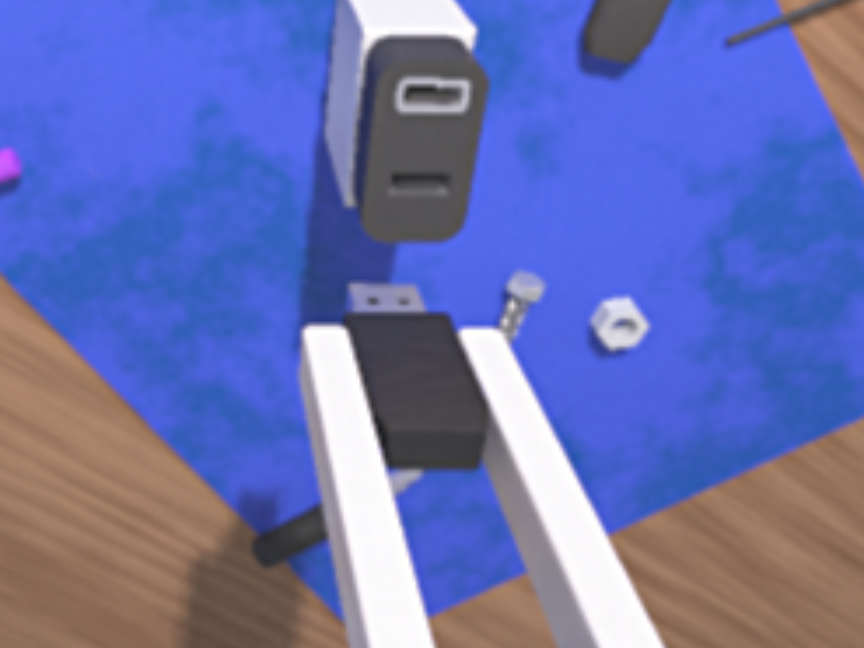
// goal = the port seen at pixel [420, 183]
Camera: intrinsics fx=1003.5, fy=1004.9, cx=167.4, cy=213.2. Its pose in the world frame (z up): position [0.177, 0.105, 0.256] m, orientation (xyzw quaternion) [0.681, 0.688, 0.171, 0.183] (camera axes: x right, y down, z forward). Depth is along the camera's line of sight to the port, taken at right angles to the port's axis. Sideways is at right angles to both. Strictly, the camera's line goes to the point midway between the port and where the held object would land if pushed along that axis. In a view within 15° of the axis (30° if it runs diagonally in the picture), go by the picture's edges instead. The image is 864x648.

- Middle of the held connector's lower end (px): [380, 294]
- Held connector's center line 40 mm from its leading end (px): [433, 445]
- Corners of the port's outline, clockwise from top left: [392, 172], [451, 173], [447, 194], [389, 194]
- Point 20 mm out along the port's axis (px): [440, 229]
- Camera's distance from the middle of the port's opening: 22.5 cm
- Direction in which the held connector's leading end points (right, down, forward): [0.00, -0.47, 0.89]
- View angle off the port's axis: 29.9°
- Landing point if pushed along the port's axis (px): [346, 179]
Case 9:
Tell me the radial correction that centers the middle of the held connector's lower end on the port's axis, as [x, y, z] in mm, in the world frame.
[0.8, 16.1, 0.0]
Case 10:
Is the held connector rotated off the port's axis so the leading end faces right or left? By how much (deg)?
Left, 1.5°
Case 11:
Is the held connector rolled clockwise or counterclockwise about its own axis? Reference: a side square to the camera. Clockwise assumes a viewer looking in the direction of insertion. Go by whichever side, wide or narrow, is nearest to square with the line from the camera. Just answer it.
Clockwise
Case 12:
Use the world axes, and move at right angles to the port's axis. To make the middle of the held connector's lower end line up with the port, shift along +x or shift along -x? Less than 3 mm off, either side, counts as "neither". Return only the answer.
neither
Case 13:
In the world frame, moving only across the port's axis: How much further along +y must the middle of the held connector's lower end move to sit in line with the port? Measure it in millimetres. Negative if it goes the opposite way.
16.1
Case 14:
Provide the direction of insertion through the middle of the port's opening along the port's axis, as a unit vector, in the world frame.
[0.00, 0.00, -1.00]
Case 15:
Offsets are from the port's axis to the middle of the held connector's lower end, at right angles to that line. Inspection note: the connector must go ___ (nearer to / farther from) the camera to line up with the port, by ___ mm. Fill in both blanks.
Farther from, 7.2 mm
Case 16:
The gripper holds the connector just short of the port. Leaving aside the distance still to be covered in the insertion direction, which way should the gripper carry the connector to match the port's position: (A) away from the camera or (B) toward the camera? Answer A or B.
A
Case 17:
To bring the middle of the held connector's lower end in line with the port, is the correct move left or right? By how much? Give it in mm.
Right, 14.5 mm
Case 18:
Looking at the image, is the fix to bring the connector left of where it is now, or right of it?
The fix is to bring it right.
